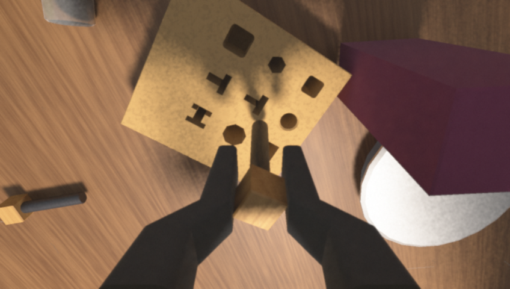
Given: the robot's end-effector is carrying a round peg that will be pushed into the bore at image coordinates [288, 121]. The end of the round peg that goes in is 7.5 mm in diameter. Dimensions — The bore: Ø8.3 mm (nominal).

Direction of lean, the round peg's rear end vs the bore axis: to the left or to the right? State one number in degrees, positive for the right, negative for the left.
-2

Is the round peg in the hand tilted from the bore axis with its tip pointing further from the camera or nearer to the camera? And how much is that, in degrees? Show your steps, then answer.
If it were straight, the round peg would be seen about 23° from end-on
It's seen about 29° from end-on
Its rear end leans 29 - 23 = 6° further from the camera, so its tip points nearer to the camera
So: nearer, 6°
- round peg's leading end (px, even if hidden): [259, 126]
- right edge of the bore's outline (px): [297, 120]
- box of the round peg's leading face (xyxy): [252, 120, 266, 132]
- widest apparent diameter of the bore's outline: 17 px
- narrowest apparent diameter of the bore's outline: 16 px
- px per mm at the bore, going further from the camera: 1.9
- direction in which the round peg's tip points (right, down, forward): [0.00, -0.53, 0.85]
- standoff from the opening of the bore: 6.0 mm
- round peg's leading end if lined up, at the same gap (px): [290, 126]
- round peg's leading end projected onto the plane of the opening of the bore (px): [259, 121]
